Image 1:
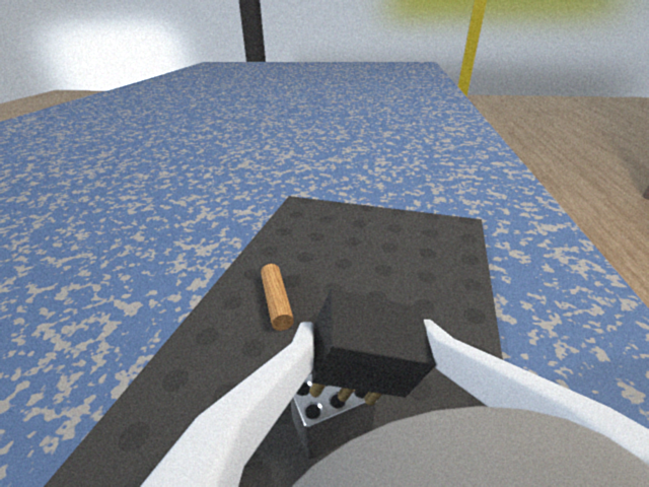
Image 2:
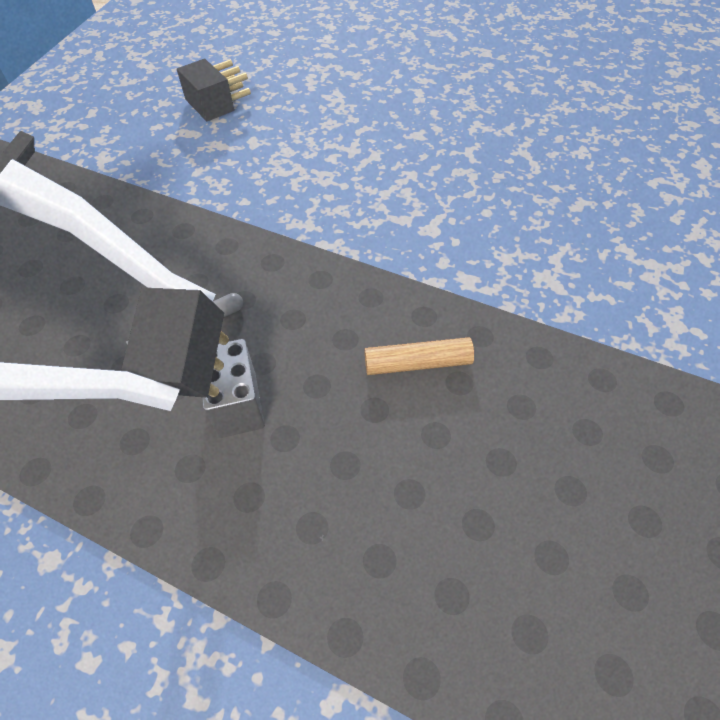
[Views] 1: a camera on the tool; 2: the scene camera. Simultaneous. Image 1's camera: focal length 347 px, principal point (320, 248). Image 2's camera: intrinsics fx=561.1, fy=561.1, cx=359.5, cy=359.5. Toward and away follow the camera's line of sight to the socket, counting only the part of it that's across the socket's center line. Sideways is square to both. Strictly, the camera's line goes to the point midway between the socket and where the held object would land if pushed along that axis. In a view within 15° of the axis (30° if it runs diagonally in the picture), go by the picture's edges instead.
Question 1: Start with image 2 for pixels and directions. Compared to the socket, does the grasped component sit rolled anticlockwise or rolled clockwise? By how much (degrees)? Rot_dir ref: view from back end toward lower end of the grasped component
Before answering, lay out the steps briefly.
Across its lower end, its midline runs from (200, 394) to (212, 336)
Matched to the socket, that would run from (212, 392) to (201, 337)
So it's rolled about 23° clockwise
=> clockwise, 23°
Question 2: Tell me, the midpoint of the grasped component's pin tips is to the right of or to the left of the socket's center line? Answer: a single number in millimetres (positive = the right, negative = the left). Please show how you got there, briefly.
Lower end at (206, 364), socket at (224, 372)
Gap along the axis ≈ 11.7 mm
Pushed straight in, it lands at (212, 378)
Its miss has a component of 13.6 px to the left
Scale that way ≈ 2.2 px/mm
Offset = 13.6 / 2.2 = 6.2 mm
=> -6.2
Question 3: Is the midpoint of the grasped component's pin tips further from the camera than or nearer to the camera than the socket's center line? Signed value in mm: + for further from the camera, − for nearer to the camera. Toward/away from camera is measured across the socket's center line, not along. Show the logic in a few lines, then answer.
Image 2: lower end at (206, 364), socket at (224, 372)
Image 1: lower end at (342, 382), socket at (332, 388)
Let g be the gap along the axis, d the offset away from image 2's camera, and s the offset to the right in image 2
s ≈ -6.2 mm
In image 2 it looks 6.1 mm out along the axis: 0.58 g + 0.81 d + 0.02 s = 6.1
In image 1 it looks 2.7 mm out along the axis: 0.55 g - 0.5 d + 0.67 s = 2.7
Solving: g = 11.8 mm, d = -0.8 mm
=> -0.8
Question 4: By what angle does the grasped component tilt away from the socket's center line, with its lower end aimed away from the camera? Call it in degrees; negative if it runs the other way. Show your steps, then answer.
Lower end at (206, 364)
30 mm back along its center line: (175, 343)
If it were straight, that would be at (188, 323)
The difference has a component of 11.0 px nearer to the camera
At about 1.91 px/mm, that's 11.0 / 1.91 = 5.8 mm
Its back end leans asin(5.8 / 30) = 11° that way, so its lower end points further from the camera
=> 11
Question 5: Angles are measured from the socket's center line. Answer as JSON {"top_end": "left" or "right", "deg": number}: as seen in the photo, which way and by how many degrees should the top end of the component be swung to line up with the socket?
{"top_end": "right", "deg": 15}
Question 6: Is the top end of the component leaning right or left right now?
Left
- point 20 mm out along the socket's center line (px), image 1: (332, 361)
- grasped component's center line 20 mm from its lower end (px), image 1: (358, 357)
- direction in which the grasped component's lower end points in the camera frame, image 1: [-0.29, 0.73, 0.62]
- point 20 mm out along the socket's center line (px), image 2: (215, 347)
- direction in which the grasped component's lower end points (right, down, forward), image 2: [0.16, 0.29, 0.94]
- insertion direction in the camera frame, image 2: [0.02, 0.56, 0.83]
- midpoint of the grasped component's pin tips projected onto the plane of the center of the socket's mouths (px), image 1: (341, 398)
